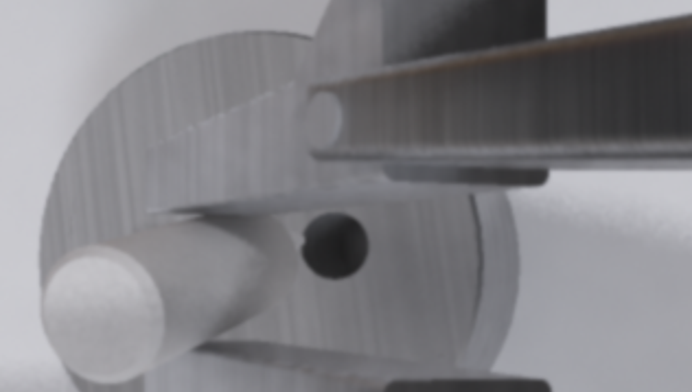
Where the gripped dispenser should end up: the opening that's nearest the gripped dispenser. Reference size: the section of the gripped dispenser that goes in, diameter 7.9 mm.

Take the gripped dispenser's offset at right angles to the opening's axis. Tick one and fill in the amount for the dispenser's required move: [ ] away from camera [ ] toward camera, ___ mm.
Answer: Toward camera, 1 mm

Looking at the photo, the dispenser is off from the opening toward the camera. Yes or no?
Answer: No

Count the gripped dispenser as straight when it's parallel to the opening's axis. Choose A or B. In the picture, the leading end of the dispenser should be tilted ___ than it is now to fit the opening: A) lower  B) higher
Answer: A

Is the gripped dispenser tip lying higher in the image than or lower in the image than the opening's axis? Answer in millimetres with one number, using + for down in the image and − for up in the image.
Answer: 0

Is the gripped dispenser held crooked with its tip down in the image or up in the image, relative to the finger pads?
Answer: Up

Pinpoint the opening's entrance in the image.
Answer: [334, 245]

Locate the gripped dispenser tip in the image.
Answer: [299, 239]

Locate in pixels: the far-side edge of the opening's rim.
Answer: [300, 242]

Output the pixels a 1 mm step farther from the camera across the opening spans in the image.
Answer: 6.6

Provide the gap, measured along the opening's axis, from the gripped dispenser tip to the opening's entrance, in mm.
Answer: 13

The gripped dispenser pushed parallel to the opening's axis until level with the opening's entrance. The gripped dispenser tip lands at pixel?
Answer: [326, 242]
